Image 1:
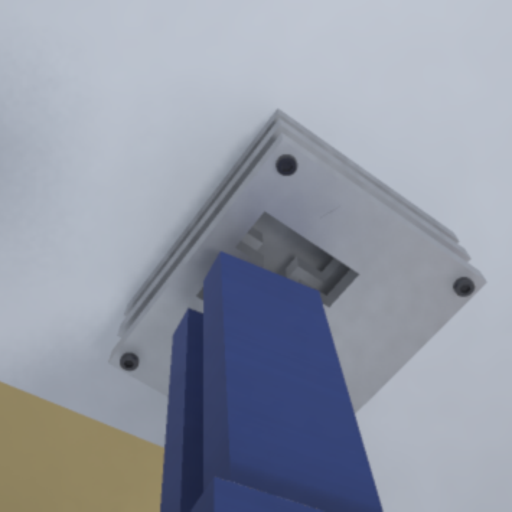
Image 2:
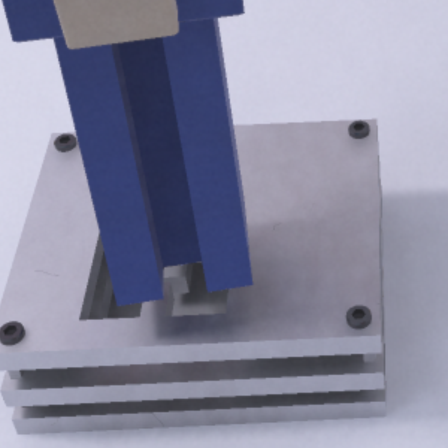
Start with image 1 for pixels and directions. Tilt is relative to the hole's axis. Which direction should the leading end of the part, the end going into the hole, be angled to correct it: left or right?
right
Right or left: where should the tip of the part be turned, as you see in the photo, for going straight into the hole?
right
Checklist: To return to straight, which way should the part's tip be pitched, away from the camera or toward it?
The tip should be pitched 3° away from the camera.
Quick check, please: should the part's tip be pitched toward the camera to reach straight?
No
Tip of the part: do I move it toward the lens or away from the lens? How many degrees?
Away from the lens, 3°
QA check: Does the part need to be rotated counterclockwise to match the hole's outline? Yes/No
No
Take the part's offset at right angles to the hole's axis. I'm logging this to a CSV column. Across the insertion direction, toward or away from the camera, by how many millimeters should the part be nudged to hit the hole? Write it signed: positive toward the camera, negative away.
3
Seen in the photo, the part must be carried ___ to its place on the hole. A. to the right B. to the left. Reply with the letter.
A
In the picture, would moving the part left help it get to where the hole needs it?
No
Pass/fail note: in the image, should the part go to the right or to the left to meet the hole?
To the right
